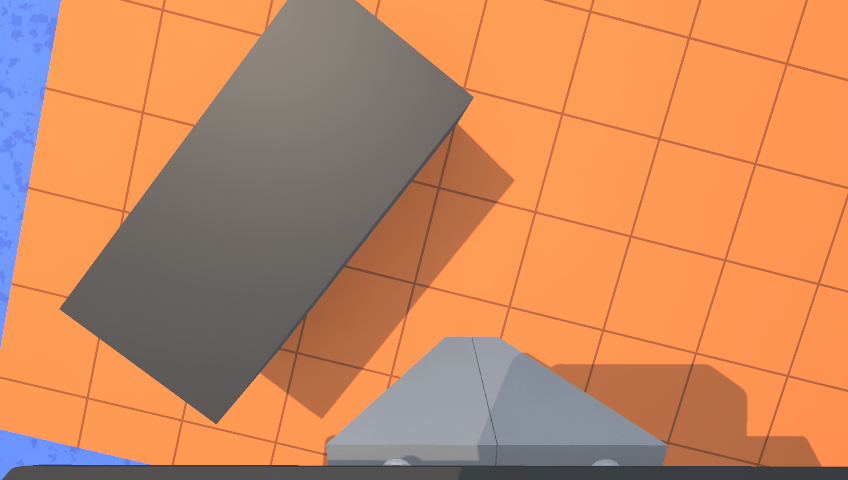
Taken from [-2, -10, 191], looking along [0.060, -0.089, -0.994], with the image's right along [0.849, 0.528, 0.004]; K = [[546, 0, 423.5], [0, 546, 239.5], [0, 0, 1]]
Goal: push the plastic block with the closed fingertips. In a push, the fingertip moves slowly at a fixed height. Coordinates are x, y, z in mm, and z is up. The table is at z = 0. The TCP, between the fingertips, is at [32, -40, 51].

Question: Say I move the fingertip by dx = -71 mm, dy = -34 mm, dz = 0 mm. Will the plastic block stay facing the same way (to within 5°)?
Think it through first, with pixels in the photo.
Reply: The push goes from [470, 346] to [171, 315].
In the photo, it goes mostly left.
The center of mass is at [291, 200]. Projected to the push's height, it's at [271, 203].
The push's line passes below the center of mass.
Pushing left, below the center of mass, turns it clockwise.
Answer: No
